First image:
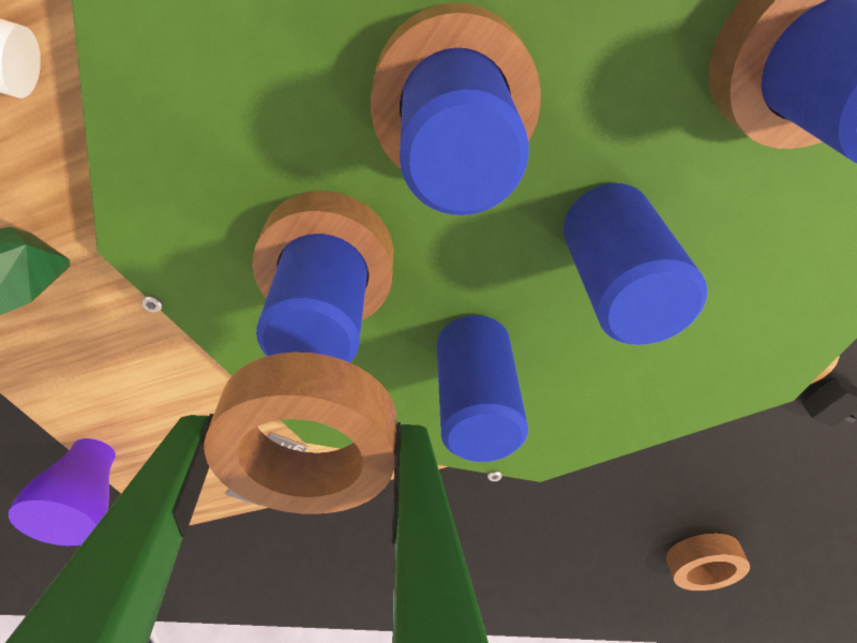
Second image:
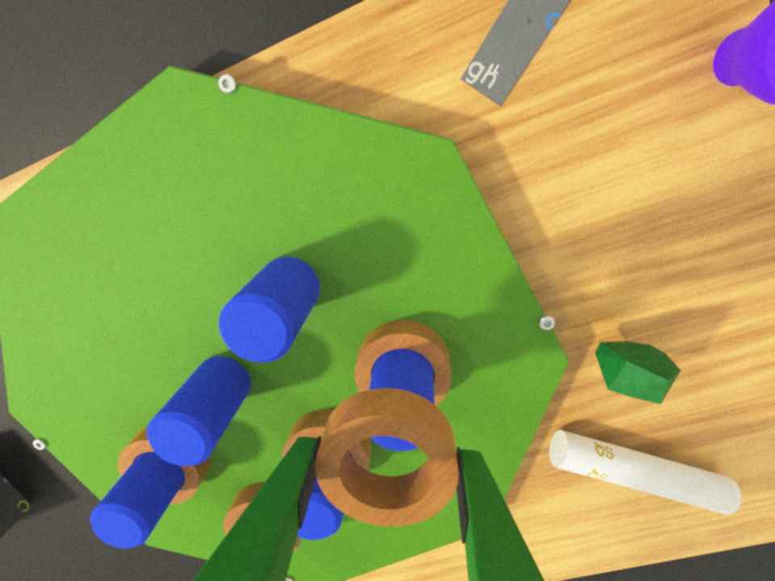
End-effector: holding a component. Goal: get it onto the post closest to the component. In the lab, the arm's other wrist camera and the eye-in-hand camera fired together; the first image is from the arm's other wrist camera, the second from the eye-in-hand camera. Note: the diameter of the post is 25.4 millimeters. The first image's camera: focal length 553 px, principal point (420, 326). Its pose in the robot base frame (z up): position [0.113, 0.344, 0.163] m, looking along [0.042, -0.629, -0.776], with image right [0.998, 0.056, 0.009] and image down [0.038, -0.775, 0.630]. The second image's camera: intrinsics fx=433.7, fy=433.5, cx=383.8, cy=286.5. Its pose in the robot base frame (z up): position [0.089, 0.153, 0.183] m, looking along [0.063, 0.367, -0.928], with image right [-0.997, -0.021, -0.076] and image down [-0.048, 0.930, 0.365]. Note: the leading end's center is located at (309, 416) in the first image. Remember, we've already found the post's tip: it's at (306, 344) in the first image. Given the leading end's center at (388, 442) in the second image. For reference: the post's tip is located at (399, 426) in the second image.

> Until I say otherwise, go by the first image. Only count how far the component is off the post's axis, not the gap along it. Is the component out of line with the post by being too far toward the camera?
No
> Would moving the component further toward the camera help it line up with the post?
Yes
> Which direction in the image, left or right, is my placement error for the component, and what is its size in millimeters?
Right, 4.2 mm
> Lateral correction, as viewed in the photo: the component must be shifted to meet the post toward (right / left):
Left
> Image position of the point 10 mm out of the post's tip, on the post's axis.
(300, 372)
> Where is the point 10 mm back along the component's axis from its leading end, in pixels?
(302, 451)
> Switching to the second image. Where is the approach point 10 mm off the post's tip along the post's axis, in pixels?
(397, 446)
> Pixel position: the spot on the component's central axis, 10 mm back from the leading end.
(386, 467)
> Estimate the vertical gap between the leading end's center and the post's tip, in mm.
16.8
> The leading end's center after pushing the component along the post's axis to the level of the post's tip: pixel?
(392, 408)
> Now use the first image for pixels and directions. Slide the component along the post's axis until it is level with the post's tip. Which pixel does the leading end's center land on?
(319, 366)
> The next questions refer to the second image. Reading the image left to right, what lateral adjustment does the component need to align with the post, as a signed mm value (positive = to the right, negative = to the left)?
+2.9 mm
